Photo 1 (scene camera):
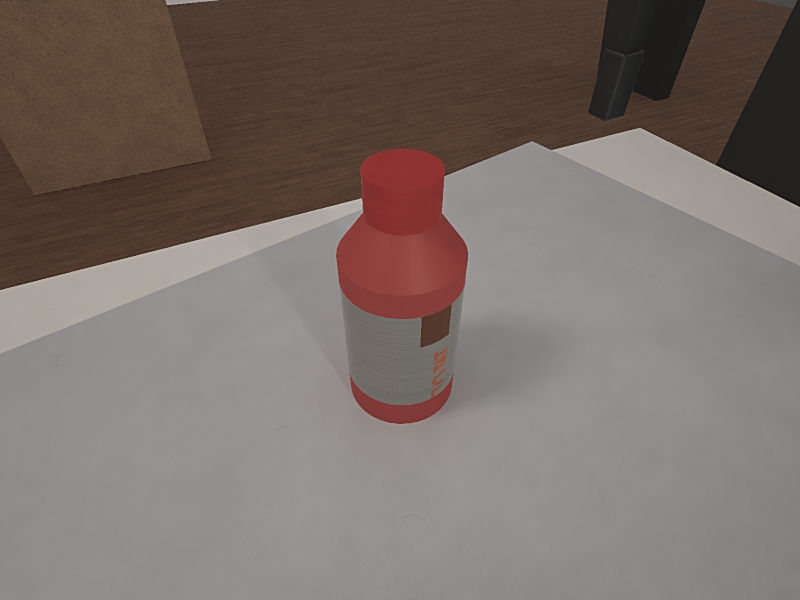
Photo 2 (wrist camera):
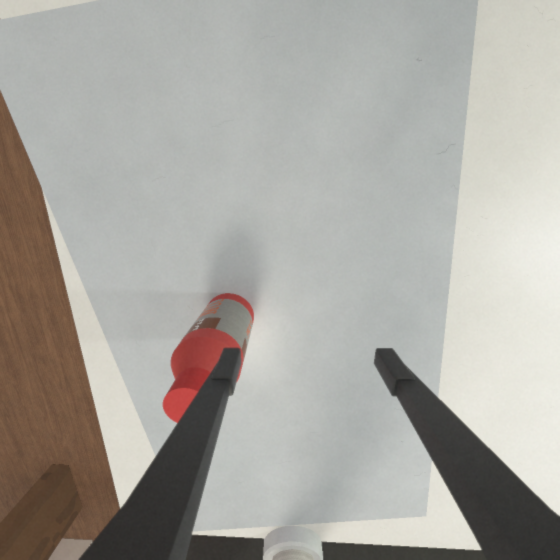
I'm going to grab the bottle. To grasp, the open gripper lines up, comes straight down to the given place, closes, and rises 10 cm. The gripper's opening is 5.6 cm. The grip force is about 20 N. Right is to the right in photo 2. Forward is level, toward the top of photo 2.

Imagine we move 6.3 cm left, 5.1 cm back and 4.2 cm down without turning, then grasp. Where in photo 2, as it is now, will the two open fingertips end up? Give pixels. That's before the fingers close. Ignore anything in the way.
(161, 380) and (245, 380)

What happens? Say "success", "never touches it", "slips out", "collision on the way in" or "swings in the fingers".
success

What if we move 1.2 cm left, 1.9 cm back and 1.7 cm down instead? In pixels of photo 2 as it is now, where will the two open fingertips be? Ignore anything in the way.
(225, 366) and (333, 366)

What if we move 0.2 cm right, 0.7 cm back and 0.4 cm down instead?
(248, 363) and (373, 363)

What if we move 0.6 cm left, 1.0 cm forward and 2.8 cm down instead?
(238, 306) and (345, 306)

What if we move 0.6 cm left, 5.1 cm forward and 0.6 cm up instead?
(210, 236) and (380, 235)
